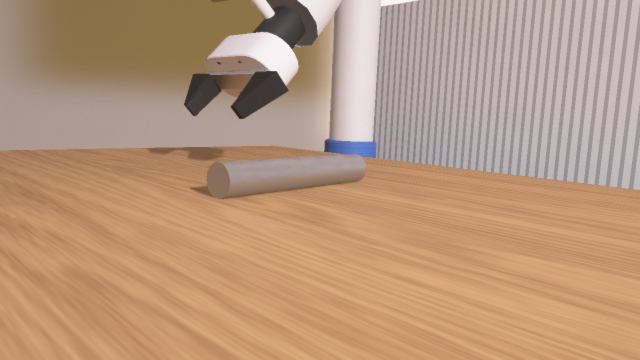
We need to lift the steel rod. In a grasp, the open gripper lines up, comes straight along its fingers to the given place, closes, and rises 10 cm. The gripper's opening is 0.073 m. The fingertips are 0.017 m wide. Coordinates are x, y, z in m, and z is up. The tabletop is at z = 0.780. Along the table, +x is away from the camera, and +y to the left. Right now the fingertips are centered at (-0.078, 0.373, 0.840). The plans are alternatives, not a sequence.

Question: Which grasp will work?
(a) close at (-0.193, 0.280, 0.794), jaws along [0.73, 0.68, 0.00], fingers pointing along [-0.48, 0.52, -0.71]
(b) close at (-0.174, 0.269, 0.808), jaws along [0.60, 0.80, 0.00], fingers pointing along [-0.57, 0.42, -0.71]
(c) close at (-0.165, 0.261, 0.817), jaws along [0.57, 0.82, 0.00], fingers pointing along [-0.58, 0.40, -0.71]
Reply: (a)
